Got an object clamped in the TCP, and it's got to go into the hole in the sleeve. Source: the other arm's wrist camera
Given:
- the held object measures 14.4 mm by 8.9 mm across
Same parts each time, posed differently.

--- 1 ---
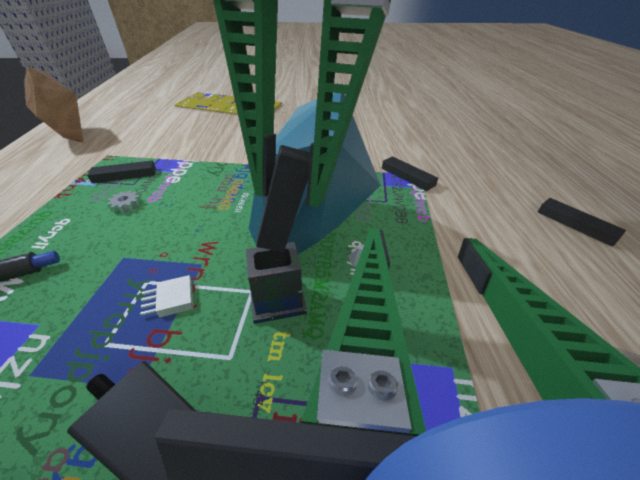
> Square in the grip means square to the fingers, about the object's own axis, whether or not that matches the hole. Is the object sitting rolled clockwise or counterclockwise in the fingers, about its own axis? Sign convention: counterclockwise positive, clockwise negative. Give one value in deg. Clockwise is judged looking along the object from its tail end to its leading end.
22

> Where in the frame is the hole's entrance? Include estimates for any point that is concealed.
(272, 258)

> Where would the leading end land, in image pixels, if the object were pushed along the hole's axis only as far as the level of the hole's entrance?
(271, 251)

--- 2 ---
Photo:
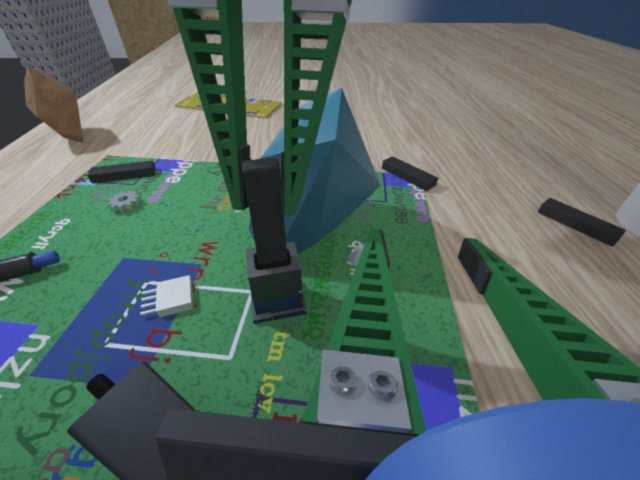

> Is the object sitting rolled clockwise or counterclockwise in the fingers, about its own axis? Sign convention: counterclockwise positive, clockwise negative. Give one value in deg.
23

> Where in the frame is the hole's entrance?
(272, 258)

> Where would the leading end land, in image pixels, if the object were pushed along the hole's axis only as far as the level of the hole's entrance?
(272, 260)

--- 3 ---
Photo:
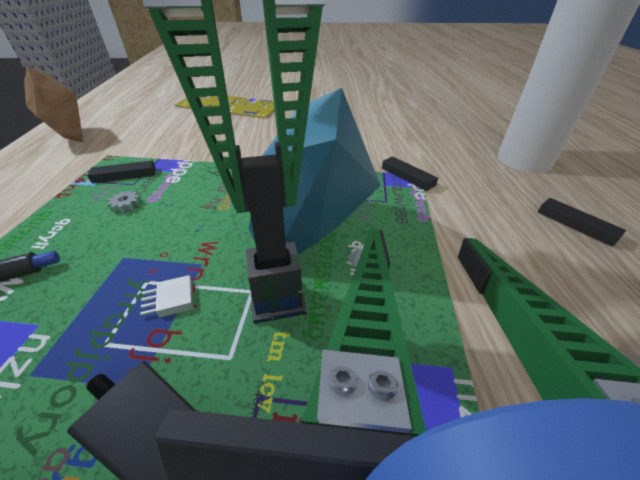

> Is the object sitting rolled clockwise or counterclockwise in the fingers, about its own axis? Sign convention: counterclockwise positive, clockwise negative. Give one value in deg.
0

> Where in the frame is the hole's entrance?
(272, 258)

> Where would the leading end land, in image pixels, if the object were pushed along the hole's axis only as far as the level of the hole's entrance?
(272, 258)

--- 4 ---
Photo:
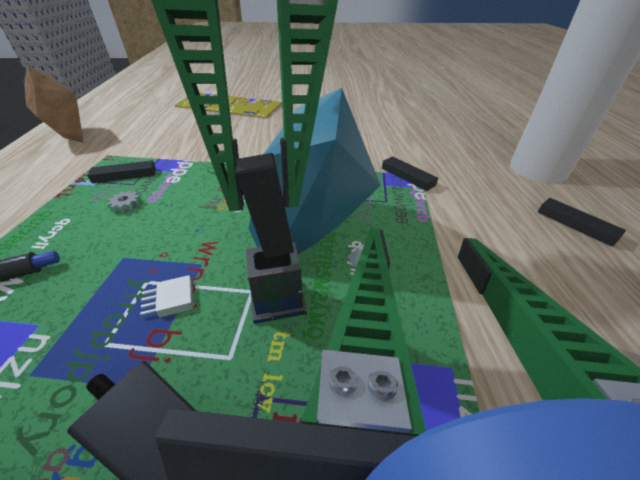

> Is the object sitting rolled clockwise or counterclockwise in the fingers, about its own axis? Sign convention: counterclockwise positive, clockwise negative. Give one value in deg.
1

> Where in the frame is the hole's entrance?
(272, 258)

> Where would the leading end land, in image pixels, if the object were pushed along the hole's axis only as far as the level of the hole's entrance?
(280, 261)

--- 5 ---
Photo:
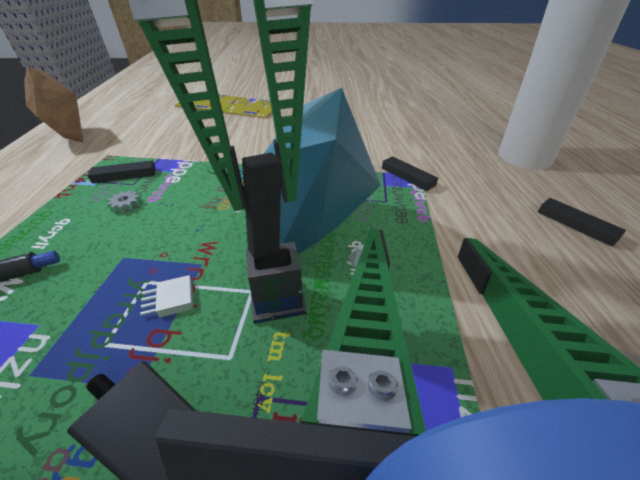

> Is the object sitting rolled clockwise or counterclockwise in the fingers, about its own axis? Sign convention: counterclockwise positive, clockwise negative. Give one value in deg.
19

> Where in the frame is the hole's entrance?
(272, 258)

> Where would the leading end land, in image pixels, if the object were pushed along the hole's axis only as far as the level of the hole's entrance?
(263, 252)

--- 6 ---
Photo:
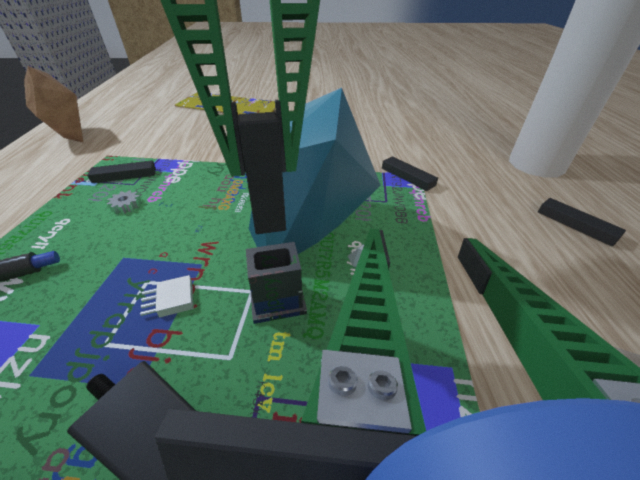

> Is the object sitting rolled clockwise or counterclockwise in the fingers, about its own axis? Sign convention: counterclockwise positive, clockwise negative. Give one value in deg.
2

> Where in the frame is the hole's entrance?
(272, 258)

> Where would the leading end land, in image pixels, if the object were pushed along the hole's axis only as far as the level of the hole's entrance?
(273, 257)

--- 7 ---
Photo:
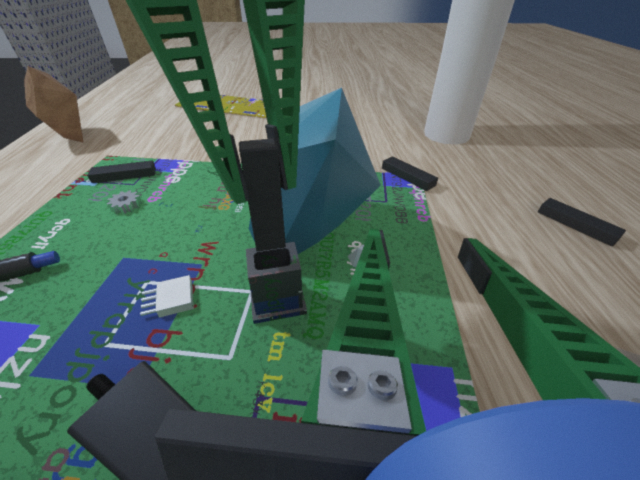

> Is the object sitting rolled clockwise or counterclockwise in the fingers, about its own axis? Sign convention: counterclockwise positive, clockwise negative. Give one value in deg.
-17

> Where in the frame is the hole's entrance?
(272, 258)

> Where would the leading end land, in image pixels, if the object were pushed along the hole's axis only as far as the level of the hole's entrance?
(272, 258)

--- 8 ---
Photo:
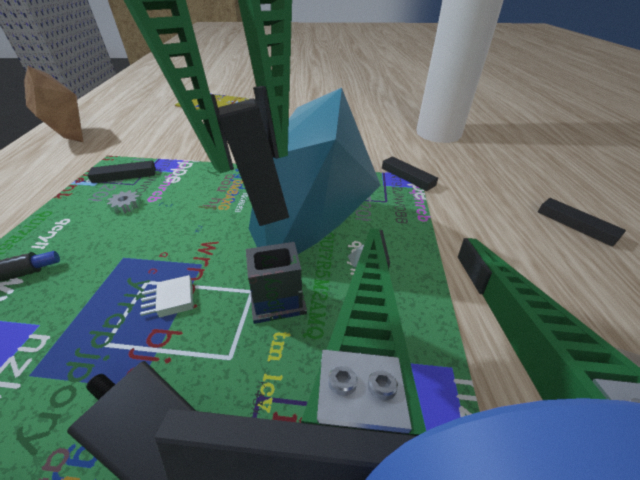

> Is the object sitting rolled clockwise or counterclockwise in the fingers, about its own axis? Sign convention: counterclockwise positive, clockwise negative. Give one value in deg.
-15

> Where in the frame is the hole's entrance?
(272, 258)

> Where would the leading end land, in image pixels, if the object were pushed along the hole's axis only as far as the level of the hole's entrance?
(277, 254)
